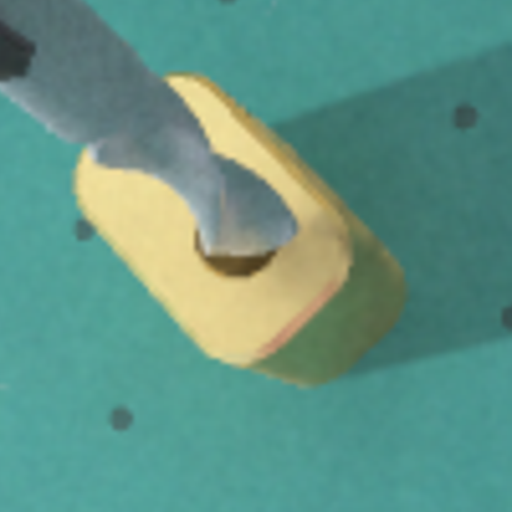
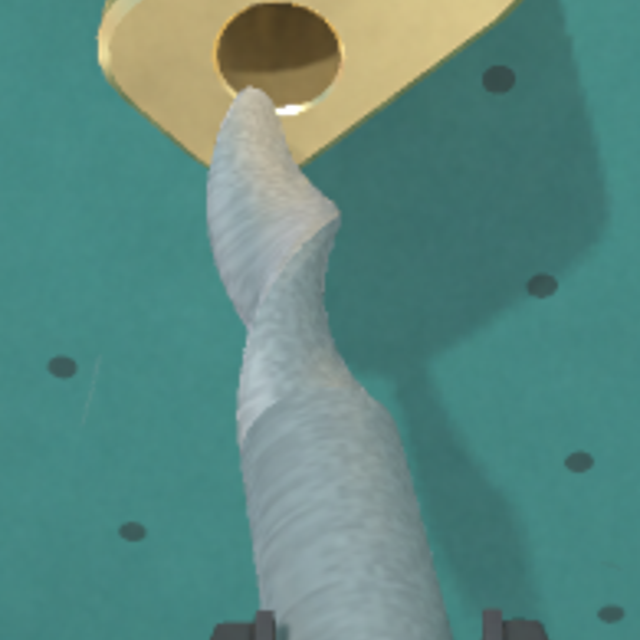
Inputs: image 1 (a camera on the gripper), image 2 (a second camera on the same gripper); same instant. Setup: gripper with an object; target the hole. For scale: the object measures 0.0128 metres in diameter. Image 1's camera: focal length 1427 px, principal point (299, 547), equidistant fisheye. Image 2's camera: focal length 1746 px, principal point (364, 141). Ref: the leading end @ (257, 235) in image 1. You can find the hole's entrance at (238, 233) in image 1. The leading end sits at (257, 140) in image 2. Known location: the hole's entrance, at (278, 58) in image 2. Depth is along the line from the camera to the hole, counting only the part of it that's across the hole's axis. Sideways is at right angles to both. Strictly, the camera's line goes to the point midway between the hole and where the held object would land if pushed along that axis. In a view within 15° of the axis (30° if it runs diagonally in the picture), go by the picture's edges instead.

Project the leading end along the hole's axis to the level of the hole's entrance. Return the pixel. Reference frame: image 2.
(261, 101)
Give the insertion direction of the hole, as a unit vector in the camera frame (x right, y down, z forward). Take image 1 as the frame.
[0.29, -0.02, 0.96]
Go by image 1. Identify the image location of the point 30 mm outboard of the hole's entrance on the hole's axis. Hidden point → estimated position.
(161, 189)
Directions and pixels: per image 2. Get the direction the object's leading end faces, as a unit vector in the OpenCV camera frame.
[-0.15, -0.51, 0.85]
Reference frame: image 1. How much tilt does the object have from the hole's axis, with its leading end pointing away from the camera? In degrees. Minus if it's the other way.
-7.9
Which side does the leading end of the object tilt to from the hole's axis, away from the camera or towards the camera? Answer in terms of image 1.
Towards
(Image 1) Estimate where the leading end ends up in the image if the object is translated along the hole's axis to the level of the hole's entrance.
(273, 244)
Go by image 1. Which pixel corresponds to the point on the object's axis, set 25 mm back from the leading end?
(183, 169)
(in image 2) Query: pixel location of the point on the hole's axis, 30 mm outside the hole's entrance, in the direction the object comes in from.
(265, 233)
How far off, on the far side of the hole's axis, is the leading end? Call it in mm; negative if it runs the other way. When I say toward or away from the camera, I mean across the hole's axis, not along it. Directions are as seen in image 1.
-5.6
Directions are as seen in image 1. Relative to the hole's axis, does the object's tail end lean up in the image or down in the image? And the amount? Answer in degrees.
5.5 deg up
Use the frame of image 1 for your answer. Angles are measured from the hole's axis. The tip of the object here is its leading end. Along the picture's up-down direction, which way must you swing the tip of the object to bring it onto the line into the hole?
Upward
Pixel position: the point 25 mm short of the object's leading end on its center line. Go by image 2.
(285, 279)
